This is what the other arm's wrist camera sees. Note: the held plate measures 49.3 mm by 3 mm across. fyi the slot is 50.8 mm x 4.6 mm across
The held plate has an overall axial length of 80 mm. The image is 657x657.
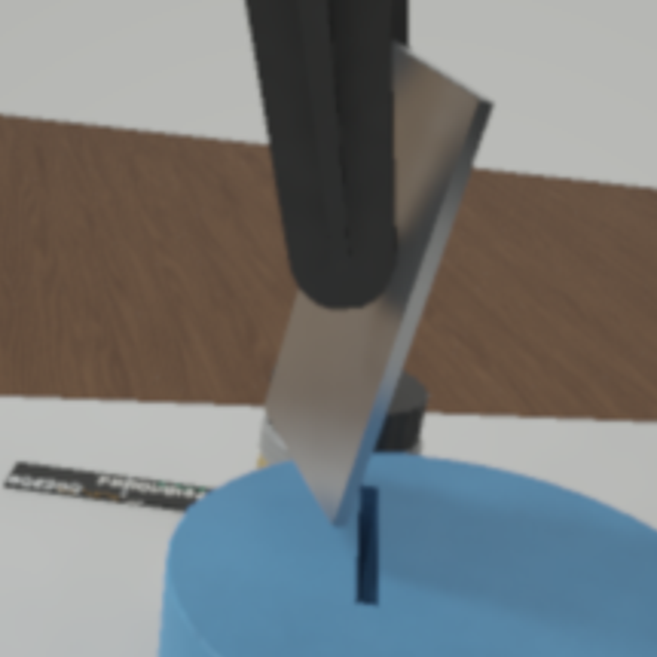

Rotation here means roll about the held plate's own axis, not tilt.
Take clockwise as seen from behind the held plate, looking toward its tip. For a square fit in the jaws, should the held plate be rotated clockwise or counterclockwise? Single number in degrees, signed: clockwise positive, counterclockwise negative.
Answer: +27

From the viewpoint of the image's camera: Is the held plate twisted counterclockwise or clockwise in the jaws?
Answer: Counterclockwise
